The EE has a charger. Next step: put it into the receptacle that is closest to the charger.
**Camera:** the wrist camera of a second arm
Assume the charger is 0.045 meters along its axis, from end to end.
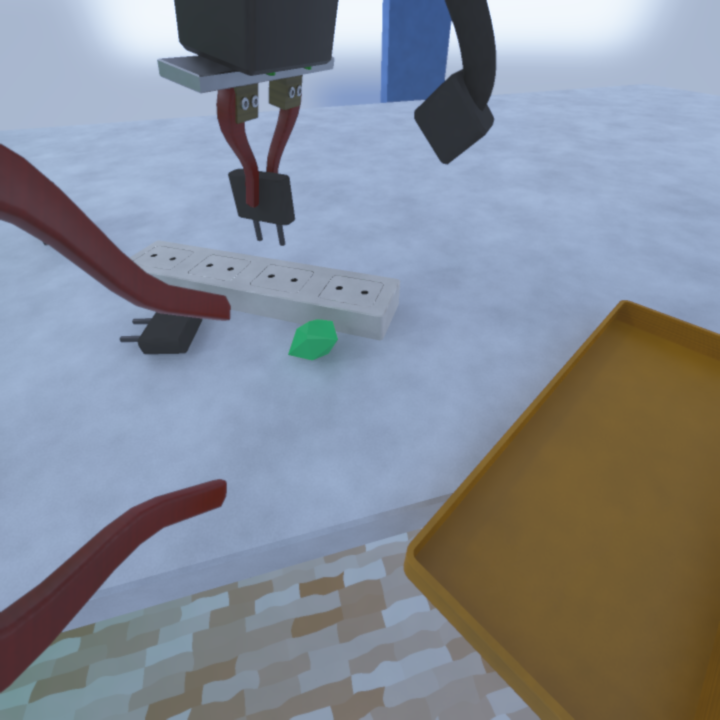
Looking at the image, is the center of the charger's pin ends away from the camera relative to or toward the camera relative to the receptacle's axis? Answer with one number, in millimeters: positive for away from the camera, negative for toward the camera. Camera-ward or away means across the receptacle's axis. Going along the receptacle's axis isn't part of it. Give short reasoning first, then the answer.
Lower end at [271, 242], receptacle at [282, 278]
Gap along the axis ≈ 24.5 mm
Pushed straight in, it lands at [277, 273]
Its miss has a component of 5.4 px away from the camera
Scale that way ≈ 0.69 px/mm
Offset = 5.4 / 0.69 = 7.8 mm
So: 7.8
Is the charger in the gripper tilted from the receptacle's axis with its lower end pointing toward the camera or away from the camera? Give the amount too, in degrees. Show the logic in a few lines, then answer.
Lower end at [271, 242]
30 mm back along its center line: [262, 198]
If it were straight, that would be at [262, 198]
The difference has a component of 0.1 px away from the camera
At about 0.56 px/mm, that's 0.1 / 0.56 = 0.2 mm
Its rear end leans asin(0.2 / 30) = 0° that way
So: 0°
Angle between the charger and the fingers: 14°
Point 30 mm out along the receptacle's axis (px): [275, 239]
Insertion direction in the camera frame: [0.02, 0.72, 0.70]
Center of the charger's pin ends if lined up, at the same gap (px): [276, 247]
